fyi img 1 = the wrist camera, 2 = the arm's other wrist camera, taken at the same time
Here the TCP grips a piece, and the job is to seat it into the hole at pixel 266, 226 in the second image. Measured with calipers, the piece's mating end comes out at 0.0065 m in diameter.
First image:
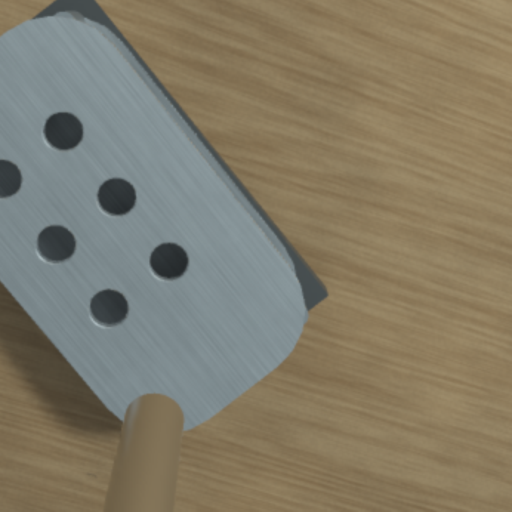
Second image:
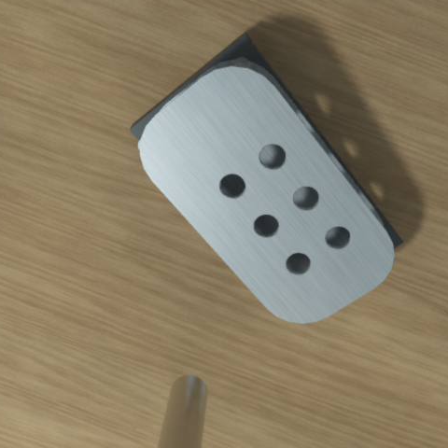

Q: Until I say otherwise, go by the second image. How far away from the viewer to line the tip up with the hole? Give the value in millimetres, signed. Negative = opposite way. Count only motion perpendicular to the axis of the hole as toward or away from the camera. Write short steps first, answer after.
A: The second image: tip at (189, 391), hole at (266, 226)
The first image: tip at (154, 419), hole at (116, 197)
Let g be the gap along the axis, d the offset away from the second image's camera, and s the offset to the right in the second image
s ≈ -13.5 mm
In the second image it looks 28.7 mm out along the axis: 0.44 g + 0.89 d + 0.09 s = 28.7
In the first image it looks 19.8 mm out along the axis: 0.26 g - 0.91 d + 0.33 s = 19.8
Solving: g = 77.3 mm, d = -4.6 mm
=> 4.6
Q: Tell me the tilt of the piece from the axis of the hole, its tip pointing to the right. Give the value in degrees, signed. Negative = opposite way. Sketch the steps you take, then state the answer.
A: Tip at (189, 391)
10 mm back along its center line: (181, 434)
If it were straight, that would be at (179, 440)
The difference has a component of 2.0 px to the right
At about 6.51 px/mm, that's 2.0 / 6.51 = 0.3 mm
Its tail end leans asin(0.3 / 10) = 2° that way, so its tip points to the left
=> -2
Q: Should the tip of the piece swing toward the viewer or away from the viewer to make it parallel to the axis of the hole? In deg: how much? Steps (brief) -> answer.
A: Tip at (189, 391)
10 mm back along its center line: (181, 434)
If it were straight, that would be at (179, 440)
The difference has a component of 6.6 px toward the viewer
At about 4.92 px/mm, that's 6.6 / 4.92 = 1.3 mm
Its tail end leans asin(1.3 / 10) = 7° that way, so its tip points away from the viewer
=> Toward, 7°
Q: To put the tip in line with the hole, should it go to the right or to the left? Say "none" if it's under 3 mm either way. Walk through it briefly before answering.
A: Tip at (189, 391), hole at (266, 226)
Gap along the axis ≈ 76.9 mm
Pushed straight in, it lands at (225, 209)
Its miss has a component of 42.2 px to the left
Scale that way ≈ 3.13 px/mm
Offset = 42.2 / 3.13 = 13.5 mm
=> Right
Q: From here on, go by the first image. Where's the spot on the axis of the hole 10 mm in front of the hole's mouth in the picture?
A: (110, 210)
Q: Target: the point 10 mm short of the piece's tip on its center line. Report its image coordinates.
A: (142, 486)
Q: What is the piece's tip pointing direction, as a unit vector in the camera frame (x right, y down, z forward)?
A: [0.00, -0.21, 0.98]
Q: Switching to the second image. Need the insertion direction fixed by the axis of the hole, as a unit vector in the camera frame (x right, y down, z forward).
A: [0.04, -0.34, 0.94]
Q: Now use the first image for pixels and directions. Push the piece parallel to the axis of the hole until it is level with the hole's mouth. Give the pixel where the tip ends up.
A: (179, 224)
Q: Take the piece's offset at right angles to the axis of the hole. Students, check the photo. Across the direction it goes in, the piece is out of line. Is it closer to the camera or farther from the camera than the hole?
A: Farther
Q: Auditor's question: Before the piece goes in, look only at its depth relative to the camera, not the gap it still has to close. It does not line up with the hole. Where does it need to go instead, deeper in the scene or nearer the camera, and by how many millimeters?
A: Nearer the camera, 1.9 mm
